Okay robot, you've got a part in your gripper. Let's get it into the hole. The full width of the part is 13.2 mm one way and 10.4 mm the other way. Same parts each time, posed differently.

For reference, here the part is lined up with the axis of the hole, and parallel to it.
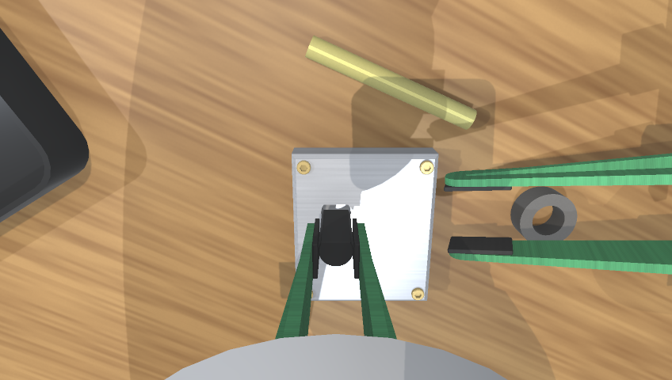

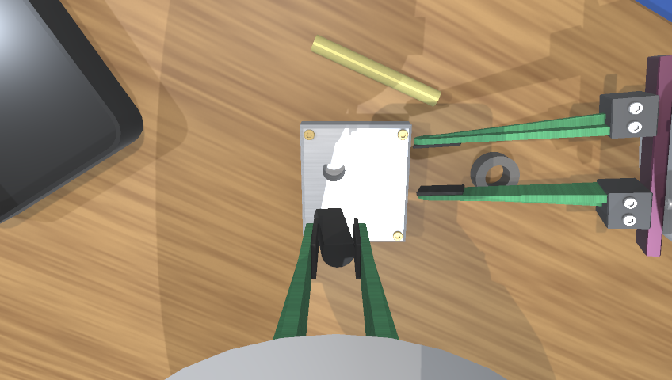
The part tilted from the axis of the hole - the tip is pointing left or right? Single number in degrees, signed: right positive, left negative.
-8
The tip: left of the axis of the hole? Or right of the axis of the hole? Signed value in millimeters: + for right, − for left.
-2.0
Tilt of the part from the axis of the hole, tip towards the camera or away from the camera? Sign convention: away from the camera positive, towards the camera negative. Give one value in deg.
-3
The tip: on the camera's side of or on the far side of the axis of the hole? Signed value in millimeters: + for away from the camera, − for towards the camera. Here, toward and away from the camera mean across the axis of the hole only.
1.4
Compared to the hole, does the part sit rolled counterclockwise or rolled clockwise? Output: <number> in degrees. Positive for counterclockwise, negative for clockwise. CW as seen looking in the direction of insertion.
0

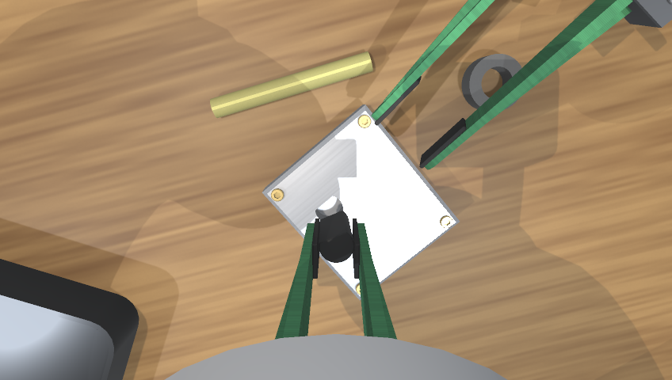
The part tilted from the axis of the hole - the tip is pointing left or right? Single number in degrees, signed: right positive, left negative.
0
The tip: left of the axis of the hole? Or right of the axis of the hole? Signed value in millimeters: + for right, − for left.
1.9
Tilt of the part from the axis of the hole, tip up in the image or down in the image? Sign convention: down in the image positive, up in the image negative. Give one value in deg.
0
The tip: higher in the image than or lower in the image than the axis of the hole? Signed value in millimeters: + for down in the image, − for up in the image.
1.5
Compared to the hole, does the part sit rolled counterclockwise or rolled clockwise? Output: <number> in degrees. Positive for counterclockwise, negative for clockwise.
-18

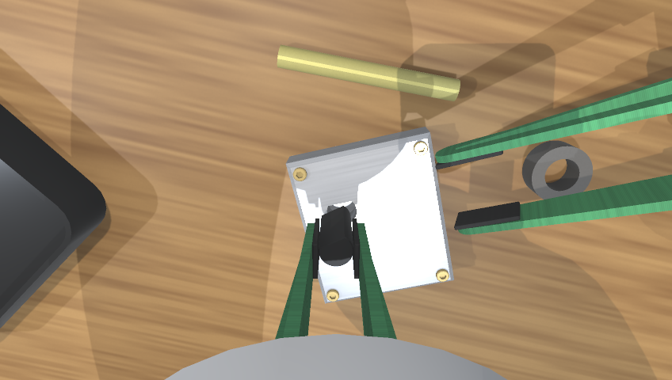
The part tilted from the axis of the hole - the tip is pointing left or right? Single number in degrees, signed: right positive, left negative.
-2
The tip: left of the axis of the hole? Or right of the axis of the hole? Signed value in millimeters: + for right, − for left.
-2.5
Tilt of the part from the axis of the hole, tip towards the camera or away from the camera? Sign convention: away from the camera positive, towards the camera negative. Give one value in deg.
1
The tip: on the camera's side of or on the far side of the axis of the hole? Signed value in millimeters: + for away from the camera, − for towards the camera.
0.3
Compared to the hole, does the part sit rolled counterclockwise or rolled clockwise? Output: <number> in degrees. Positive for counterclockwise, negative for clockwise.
13

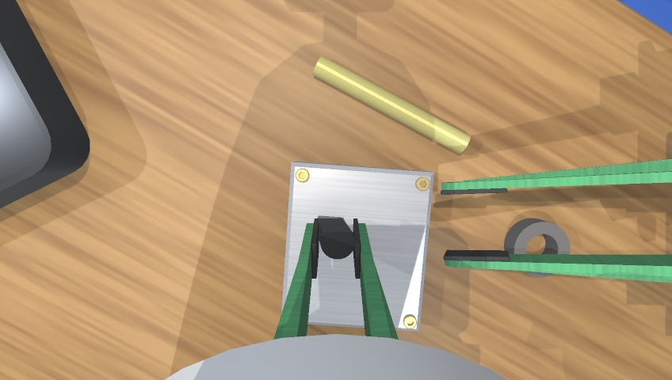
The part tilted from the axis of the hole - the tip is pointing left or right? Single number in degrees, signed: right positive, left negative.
-5
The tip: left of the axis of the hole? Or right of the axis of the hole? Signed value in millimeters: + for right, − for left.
0.0
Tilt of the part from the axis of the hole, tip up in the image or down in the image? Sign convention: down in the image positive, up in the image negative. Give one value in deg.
0
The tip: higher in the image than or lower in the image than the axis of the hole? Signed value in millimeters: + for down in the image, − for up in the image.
0.2
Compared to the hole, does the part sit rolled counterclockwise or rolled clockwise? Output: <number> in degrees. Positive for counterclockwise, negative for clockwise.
4

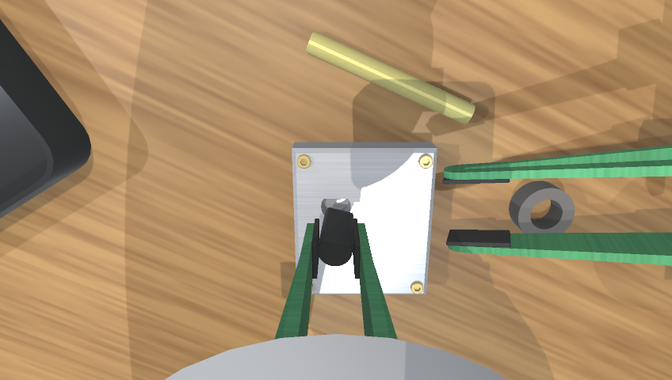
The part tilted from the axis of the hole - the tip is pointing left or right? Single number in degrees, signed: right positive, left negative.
3
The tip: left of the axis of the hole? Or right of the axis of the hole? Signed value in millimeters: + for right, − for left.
1.3
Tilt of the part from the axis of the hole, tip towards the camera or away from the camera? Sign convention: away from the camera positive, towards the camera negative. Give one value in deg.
0
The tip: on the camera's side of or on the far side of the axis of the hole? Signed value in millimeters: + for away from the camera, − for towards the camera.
2.0
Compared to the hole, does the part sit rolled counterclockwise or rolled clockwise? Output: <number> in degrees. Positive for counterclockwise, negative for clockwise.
-13

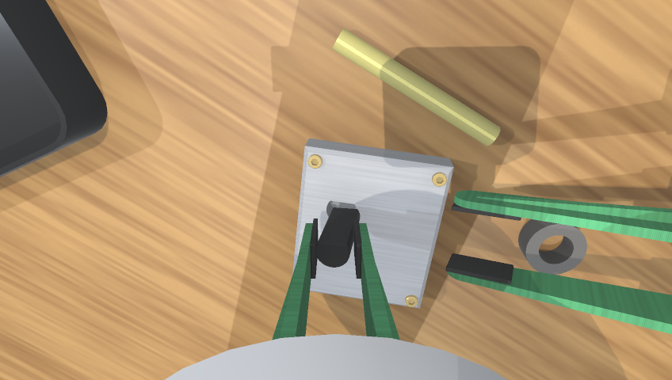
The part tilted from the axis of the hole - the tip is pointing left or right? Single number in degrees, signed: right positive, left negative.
5
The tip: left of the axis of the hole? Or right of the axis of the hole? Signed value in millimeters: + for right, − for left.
2.3
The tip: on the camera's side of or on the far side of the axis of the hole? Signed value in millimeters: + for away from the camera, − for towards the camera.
0.0
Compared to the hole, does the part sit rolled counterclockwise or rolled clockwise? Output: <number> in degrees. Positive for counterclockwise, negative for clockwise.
7

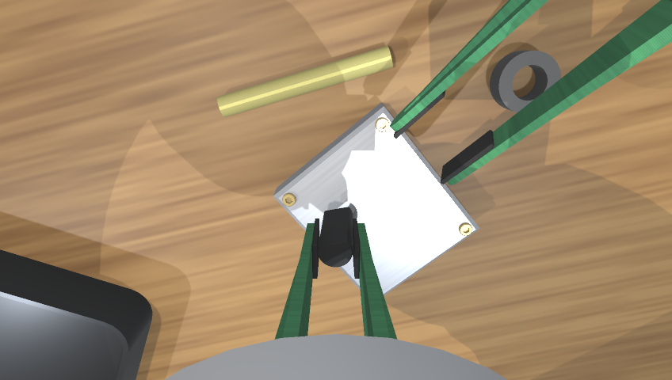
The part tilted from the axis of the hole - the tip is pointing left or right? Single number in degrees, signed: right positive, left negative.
3
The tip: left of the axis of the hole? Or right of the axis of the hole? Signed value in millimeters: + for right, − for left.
-2.1
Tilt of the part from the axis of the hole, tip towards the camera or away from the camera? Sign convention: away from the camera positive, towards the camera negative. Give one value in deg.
-2
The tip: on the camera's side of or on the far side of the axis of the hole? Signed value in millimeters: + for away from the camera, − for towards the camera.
-2.9
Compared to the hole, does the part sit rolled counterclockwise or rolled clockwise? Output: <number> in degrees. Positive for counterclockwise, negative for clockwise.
-28
